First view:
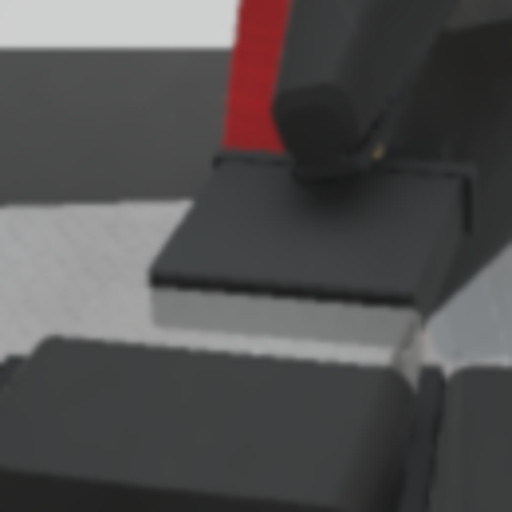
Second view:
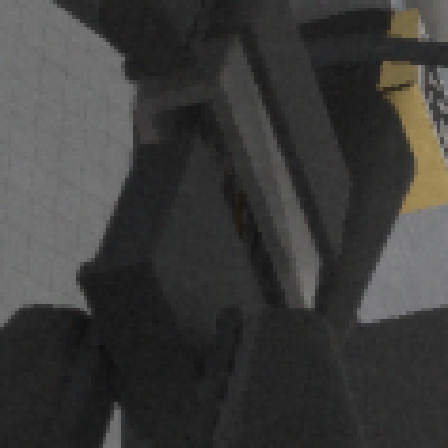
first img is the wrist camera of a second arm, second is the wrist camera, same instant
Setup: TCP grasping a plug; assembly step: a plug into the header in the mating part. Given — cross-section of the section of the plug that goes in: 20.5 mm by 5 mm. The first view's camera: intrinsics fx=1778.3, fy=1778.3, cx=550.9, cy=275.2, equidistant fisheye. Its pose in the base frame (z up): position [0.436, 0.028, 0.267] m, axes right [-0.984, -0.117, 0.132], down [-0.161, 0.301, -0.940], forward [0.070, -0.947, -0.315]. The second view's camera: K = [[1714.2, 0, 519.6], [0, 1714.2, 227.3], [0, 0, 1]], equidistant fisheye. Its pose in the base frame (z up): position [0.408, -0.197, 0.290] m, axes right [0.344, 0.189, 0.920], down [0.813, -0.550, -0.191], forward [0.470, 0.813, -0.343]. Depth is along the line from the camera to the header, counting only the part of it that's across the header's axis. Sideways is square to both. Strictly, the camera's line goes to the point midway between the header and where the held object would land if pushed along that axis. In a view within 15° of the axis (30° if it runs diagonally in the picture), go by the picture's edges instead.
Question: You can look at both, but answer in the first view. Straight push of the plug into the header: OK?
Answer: Yes. It's lined up and straight, so slide it straight in.
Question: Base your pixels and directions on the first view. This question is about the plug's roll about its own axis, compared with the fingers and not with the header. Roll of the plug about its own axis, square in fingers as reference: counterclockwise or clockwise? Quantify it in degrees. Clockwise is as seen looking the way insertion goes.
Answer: counterclockwise, 15°
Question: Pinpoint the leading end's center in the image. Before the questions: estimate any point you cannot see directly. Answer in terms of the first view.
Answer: (278, 312)
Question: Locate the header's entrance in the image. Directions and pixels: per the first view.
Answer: (261, 346)
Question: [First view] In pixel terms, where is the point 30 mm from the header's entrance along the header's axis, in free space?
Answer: (359, 163)
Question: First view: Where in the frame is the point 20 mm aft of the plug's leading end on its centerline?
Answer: (344, 190)
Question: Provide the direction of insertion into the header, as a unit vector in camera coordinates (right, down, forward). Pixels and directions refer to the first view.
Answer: [-0.14, 0.49, -0.86]
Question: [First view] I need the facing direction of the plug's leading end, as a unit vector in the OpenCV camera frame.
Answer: [-0.14, 0.49, -0.86]
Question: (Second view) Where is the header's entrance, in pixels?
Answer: (221, 216)
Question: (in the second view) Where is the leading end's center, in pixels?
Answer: (213, 247)
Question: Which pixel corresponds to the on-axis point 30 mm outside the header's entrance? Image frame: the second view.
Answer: (159, 435)
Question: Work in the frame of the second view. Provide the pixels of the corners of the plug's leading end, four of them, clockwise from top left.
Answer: (140, 144), (199, 129), (282, 344), (226, 356)
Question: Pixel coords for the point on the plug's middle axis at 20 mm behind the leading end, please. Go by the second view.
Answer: (171, 391)
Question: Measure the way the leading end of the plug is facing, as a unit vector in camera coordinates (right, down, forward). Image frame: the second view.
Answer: [-0.01, -0.50, 0.87]
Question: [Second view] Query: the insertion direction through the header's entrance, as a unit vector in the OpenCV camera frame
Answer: [-0.01, -0.50, 0.87]
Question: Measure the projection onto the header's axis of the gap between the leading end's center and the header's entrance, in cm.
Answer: 0.48 cm
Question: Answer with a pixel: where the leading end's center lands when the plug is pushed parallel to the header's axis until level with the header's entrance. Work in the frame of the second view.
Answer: (221, 217)
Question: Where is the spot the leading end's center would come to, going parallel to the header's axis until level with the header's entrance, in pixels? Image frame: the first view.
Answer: (260, 346)
